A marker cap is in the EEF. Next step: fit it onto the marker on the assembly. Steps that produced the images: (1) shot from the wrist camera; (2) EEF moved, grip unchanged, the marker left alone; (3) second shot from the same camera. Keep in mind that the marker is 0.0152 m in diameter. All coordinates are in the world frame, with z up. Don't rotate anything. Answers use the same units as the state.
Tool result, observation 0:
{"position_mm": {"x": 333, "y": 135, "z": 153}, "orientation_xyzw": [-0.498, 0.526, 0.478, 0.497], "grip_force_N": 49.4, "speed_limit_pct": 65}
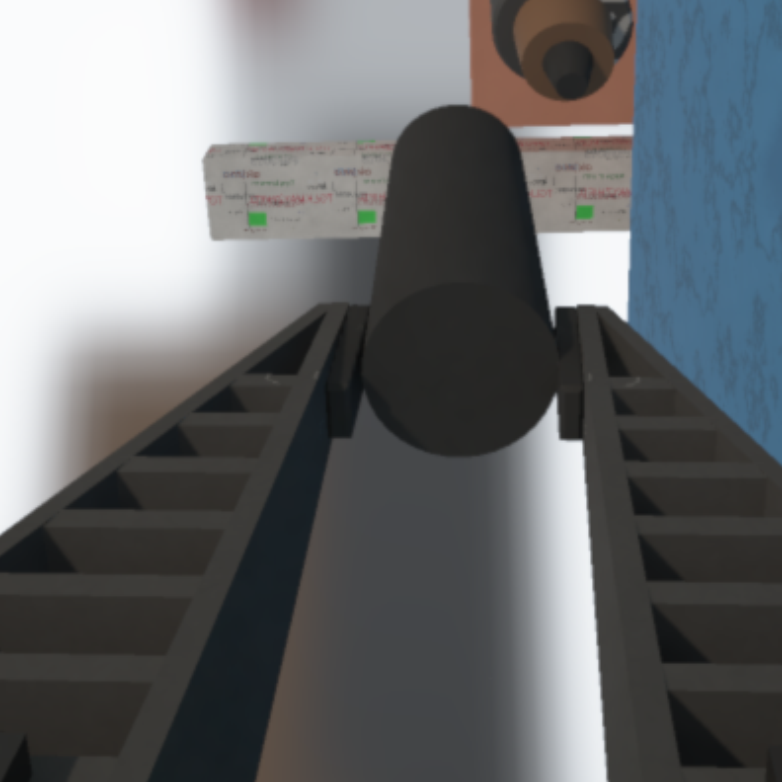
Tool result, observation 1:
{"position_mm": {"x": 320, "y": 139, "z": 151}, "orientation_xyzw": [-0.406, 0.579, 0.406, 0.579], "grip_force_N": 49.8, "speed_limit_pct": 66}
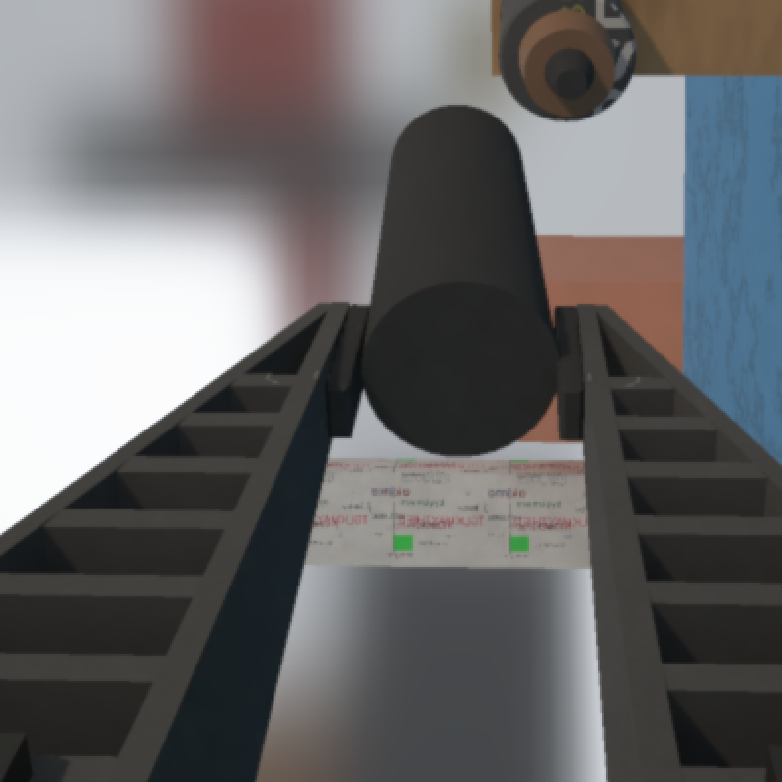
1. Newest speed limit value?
66%
